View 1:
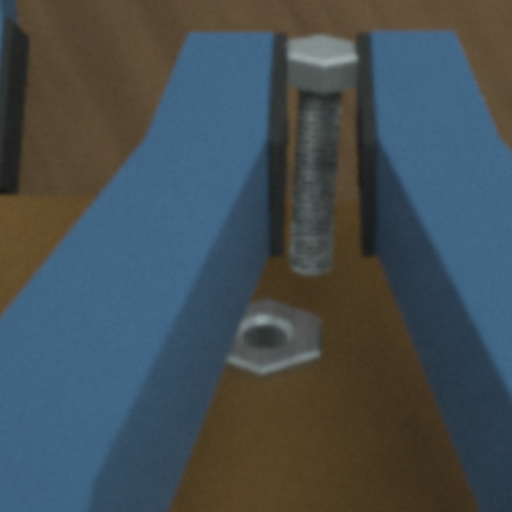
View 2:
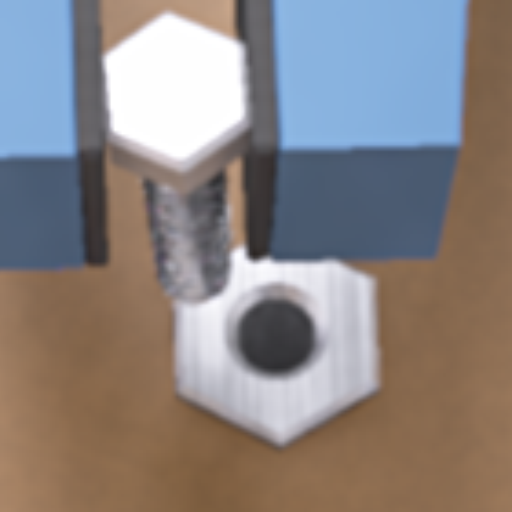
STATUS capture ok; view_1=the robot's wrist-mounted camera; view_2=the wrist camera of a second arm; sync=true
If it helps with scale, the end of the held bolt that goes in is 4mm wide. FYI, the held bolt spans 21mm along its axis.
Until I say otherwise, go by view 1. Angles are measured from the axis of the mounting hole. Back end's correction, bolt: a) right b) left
b
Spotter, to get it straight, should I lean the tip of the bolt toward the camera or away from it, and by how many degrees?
Away from the camera, 3°
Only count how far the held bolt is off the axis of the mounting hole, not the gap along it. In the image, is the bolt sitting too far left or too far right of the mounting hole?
Right
